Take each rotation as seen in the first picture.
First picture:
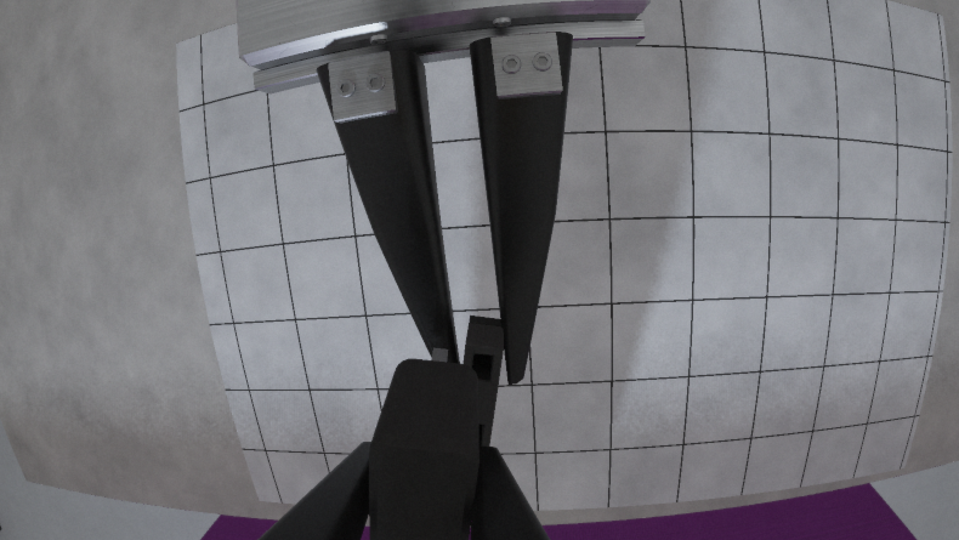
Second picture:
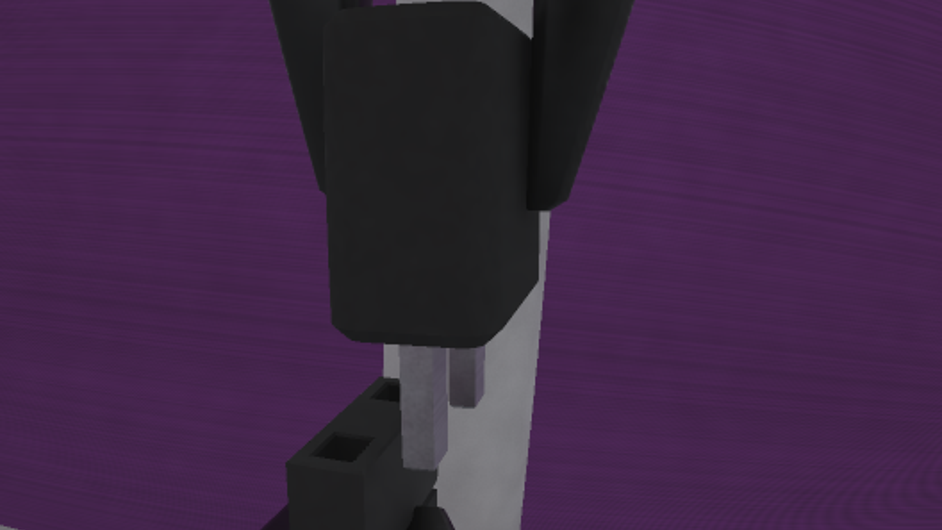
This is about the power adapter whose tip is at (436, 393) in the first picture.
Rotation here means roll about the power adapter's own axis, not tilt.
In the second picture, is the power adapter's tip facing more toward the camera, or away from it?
away

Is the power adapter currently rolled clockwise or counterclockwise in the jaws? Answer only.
clockwise

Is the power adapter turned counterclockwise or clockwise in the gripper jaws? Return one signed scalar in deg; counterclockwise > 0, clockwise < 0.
-6
